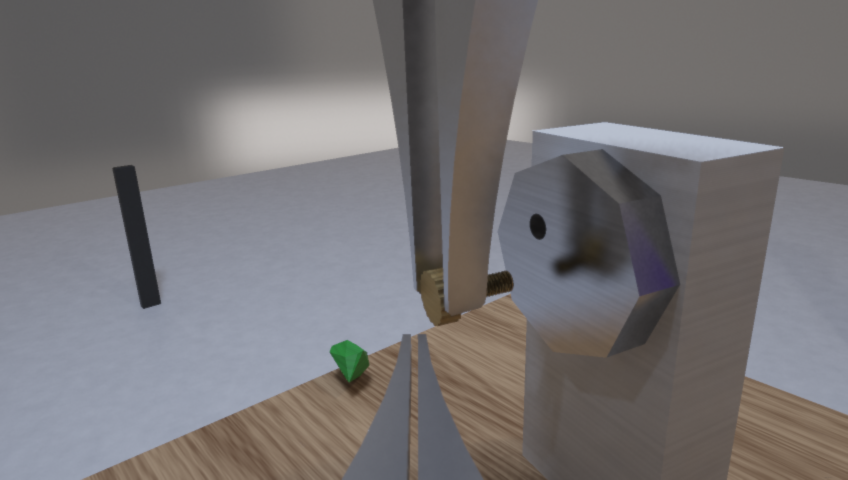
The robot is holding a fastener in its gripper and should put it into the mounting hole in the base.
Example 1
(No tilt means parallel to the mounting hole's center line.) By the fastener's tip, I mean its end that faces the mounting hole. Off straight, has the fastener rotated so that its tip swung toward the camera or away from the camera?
Toward the camera
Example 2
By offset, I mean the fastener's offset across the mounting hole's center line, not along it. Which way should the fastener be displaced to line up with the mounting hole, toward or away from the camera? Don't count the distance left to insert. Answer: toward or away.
toward
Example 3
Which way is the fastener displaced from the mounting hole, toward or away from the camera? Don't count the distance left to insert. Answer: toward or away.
away
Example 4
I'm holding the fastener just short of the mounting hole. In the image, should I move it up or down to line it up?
up
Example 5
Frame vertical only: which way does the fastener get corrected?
Toward the top
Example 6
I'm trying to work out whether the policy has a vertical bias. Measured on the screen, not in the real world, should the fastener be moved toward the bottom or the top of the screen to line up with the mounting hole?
Top
